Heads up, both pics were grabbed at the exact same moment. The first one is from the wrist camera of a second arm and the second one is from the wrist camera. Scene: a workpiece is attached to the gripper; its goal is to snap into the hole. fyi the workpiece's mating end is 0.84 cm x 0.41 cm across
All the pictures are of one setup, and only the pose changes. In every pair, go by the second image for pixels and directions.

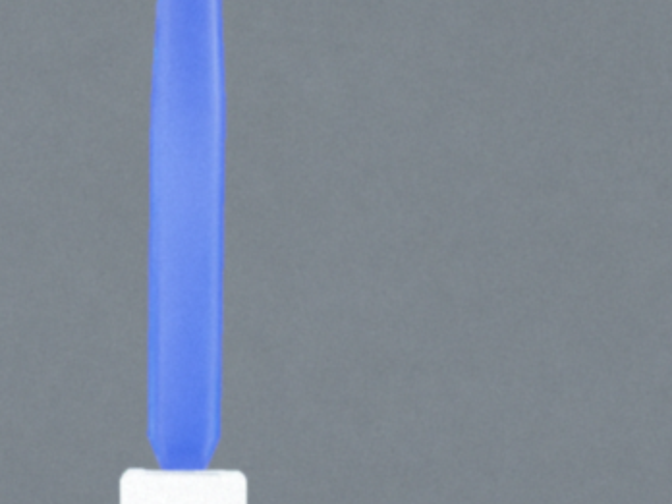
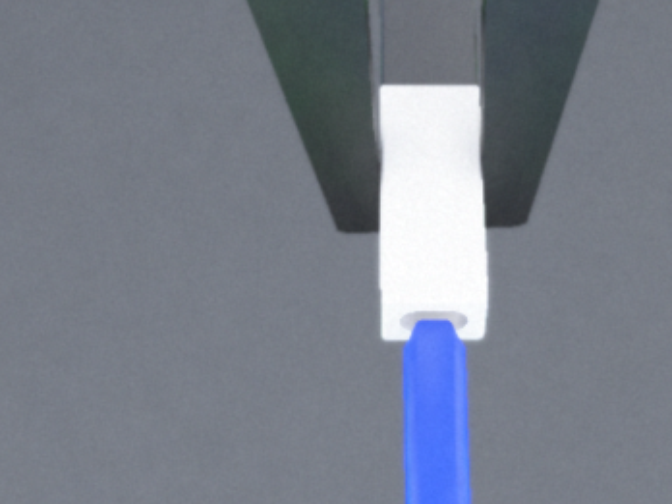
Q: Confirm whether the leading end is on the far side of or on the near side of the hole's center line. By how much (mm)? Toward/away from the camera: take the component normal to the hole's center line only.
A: 0 mm

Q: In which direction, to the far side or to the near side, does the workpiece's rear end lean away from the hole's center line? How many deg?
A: 0 deg

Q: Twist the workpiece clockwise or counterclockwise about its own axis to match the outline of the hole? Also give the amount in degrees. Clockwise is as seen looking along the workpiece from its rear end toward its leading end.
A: 0 deg

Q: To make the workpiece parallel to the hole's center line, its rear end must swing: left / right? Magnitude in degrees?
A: 0 deg
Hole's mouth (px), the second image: [433, 321]
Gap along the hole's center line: 0 mm

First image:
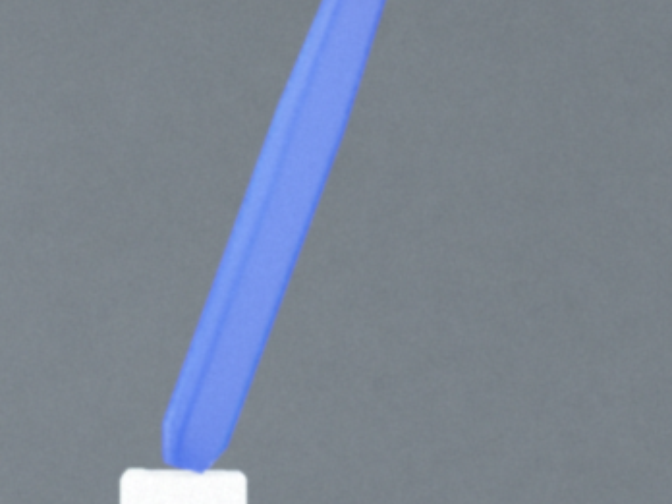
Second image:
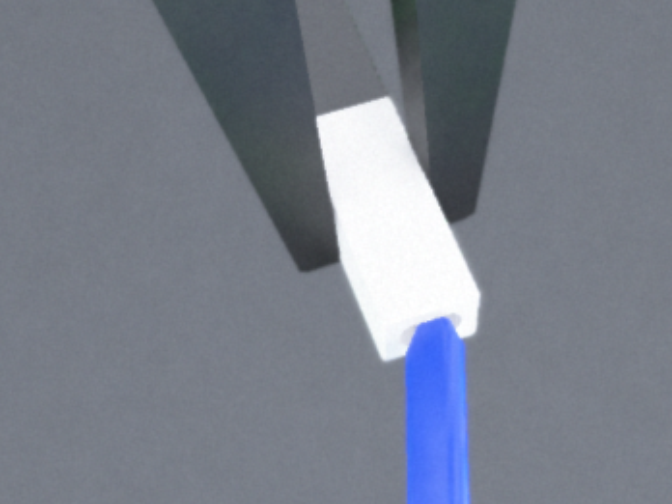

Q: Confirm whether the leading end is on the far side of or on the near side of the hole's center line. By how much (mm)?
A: Near side, 2 mm

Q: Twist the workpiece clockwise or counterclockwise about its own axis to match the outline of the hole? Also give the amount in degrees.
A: Clockwise, 28 deg

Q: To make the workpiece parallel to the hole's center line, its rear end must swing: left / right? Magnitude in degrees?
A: Right, 19 deg
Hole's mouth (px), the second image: [430, 329]
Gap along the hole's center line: 1 mm

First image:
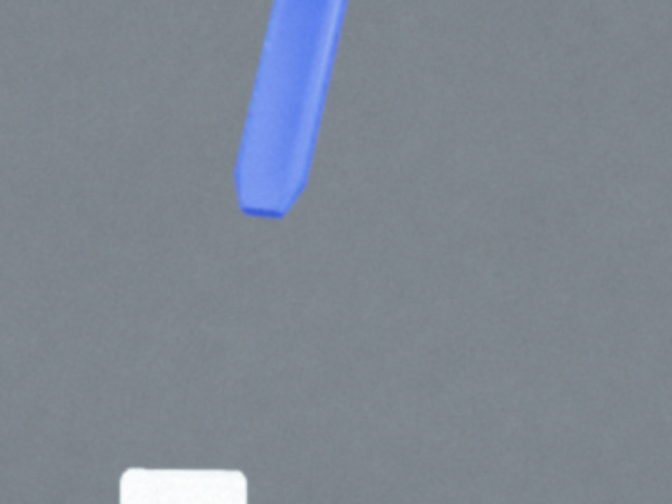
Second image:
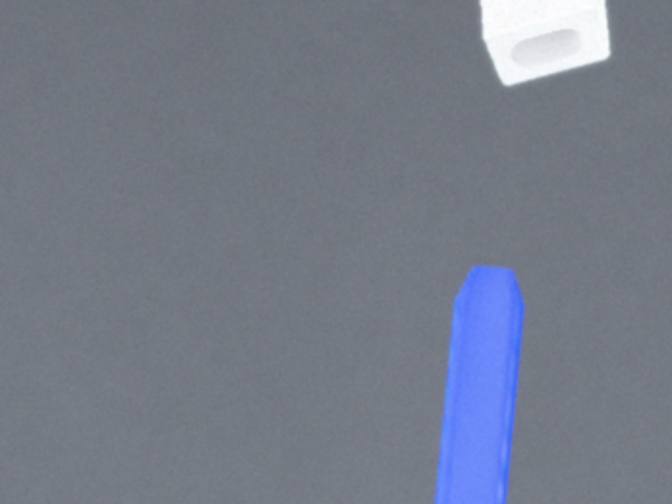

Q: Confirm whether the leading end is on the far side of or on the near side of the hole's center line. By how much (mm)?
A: Far side, 2 mm

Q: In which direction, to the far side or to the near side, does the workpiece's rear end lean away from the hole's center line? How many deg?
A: Far side, 16 deg

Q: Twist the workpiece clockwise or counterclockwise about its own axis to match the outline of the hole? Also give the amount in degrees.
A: Counterclockwise, 18 deg

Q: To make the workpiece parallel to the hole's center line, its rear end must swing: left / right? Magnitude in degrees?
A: Right, 9 deg
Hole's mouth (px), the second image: [547, 48]
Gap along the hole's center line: 30 mm

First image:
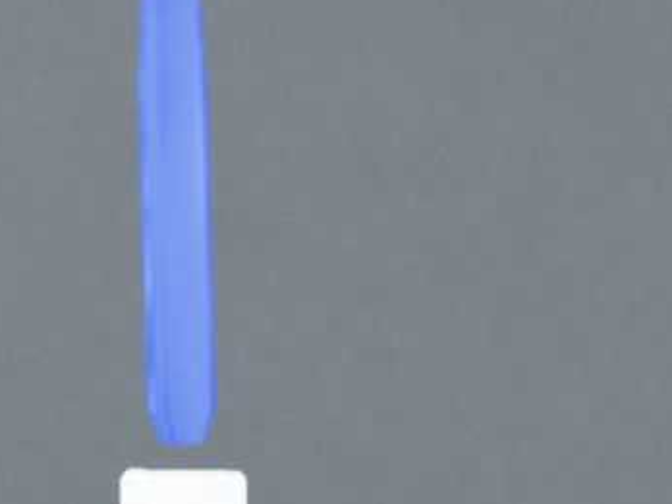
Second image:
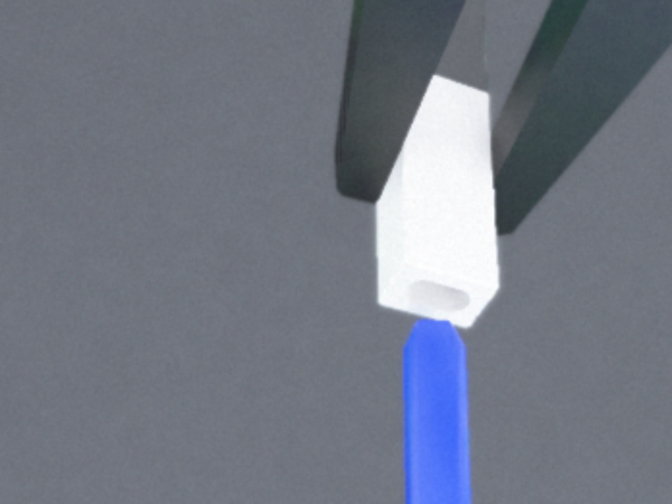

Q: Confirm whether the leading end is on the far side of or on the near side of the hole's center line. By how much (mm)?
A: Far side, 2 mm

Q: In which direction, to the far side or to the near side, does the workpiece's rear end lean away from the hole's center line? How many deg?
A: Far side, 5 deg

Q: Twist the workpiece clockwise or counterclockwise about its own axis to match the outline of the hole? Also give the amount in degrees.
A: Clockwise, 23 deg

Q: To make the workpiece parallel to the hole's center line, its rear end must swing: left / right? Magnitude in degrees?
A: 0 deg
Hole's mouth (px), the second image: [437, 296]
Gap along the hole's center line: 3 mm
